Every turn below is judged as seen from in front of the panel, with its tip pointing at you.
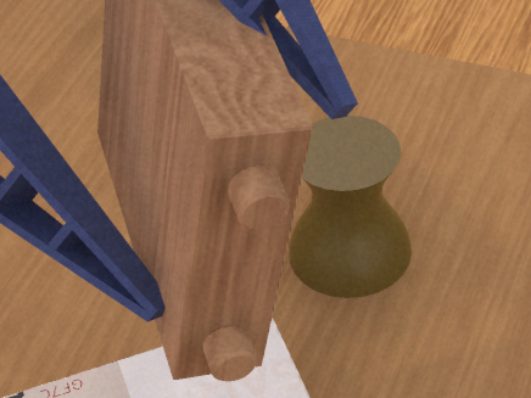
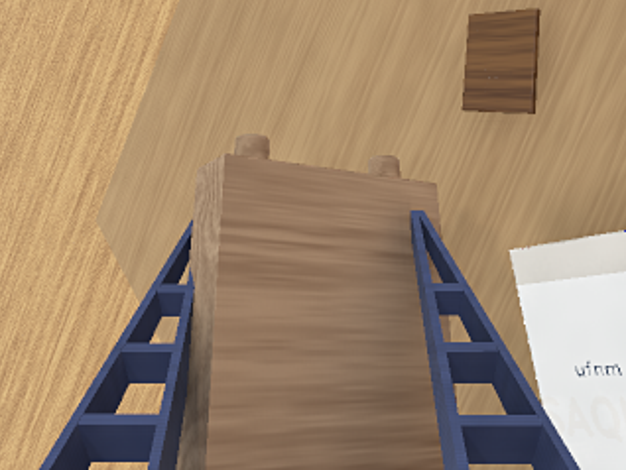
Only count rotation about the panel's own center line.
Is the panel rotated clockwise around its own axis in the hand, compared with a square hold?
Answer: no
